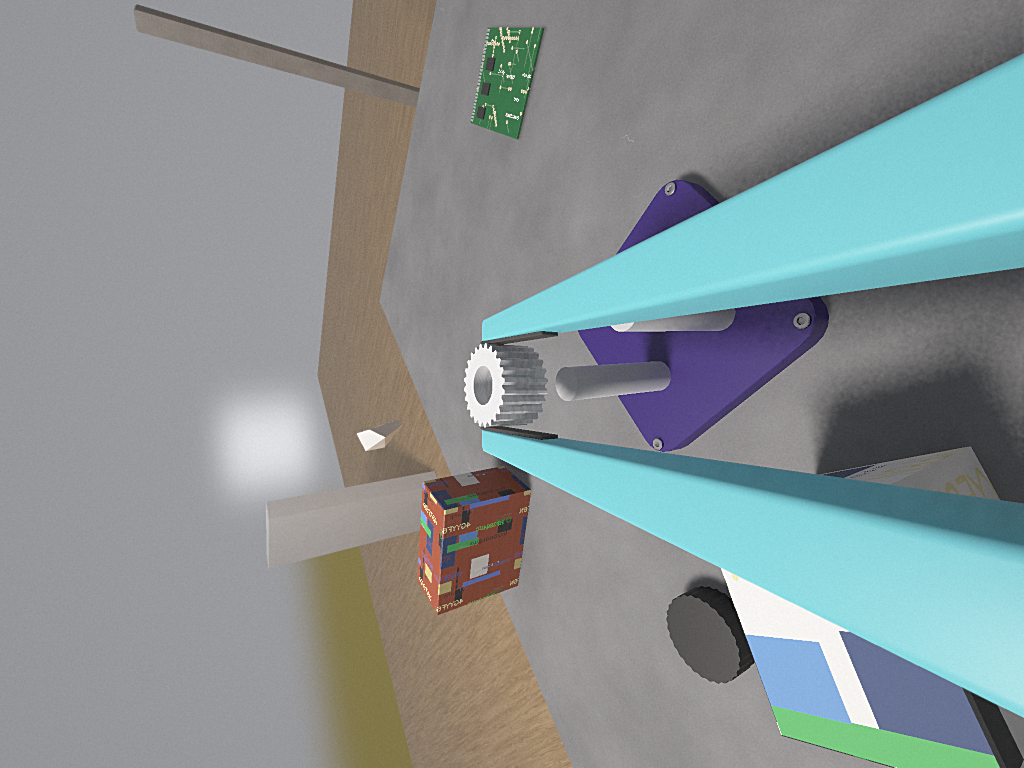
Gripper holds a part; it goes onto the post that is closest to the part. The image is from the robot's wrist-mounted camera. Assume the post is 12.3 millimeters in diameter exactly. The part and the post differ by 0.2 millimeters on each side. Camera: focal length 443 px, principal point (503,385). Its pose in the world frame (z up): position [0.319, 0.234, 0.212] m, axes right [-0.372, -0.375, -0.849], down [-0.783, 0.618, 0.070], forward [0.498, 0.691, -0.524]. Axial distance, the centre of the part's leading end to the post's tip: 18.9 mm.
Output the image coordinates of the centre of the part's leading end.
(523,385)
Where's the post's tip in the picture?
(566,384)
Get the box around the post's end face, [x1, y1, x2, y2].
[555, 367, 577, 401]
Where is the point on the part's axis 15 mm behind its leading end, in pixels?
(485,385)
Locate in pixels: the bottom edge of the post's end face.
(567,401)
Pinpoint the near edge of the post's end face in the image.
(577,383)
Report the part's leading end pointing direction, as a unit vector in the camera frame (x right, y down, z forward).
[0.85, 0.00, 0.53]
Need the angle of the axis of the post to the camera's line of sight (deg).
50.4°
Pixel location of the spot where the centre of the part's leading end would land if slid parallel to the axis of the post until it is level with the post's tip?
(567,381)
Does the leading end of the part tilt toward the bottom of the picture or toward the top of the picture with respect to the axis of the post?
Down
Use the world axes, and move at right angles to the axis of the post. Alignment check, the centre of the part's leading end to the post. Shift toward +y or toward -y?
+y
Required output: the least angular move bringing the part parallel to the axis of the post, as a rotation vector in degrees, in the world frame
[-3, -3, 0]
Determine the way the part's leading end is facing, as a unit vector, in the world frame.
[-0.05, 0.04, -1.00]
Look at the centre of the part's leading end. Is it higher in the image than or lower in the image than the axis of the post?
Higher
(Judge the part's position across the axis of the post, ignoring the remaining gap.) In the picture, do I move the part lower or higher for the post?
Move it lower in the picture.
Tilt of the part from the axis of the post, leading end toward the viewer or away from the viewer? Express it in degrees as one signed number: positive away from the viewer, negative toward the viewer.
0.3
